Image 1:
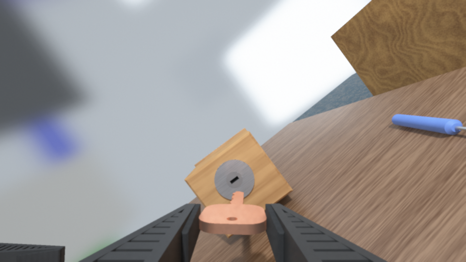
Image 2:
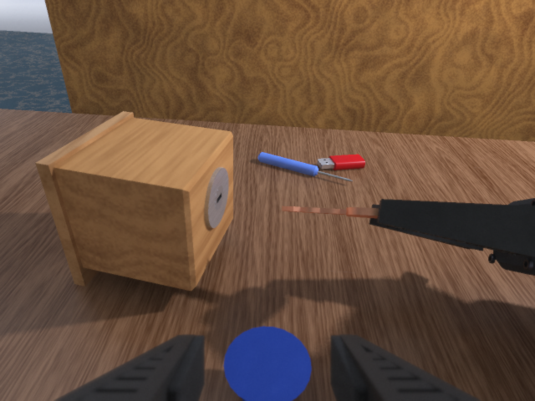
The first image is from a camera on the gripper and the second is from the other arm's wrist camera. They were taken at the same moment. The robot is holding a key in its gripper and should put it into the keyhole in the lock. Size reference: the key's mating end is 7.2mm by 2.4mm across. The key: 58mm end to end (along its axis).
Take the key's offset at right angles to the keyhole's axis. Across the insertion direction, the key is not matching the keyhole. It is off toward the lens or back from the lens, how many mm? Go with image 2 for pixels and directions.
Back from the lens, 1.7 mm.

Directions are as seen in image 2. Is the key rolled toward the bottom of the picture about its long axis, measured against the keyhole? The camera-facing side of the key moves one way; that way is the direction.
no

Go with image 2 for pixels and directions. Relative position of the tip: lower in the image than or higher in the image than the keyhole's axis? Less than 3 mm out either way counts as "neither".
neither

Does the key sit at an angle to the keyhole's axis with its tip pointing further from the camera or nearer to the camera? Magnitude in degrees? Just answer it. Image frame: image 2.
further, 4°

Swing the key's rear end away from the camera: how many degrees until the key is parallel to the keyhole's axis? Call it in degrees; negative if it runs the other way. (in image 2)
4

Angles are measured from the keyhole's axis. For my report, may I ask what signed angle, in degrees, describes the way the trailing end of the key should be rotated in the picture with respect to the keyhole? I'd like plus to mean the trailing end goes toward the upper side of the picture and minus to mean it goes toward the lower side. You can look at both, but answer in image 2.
-7°

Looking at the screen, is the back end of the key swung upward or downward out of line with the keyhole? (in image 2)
upward
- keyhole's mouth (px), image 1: x=234, y=179
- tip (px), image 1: x=237, y=193
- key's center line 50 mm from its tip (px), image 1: x=232, y=221
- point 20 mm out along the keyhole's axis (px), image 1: x=234, y=187
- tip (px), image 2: x=282, y=208
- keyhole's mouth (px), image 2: x=219, y=197
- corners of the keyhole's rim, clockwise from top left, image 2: x=221, y=192, x=221, y=196, x=216, y=203, x=216, y=199
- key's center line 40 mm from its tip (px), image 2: x=362, y=212
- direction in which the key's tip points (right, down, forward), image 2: [-0.97, -0.05, 0.23]
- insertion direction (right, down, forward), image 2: [-0.97, -0.17, 0.16]
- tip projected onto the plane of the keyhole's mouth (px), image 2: x=220, y=197
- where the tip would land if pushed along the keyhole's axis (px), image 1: x=236, y=179
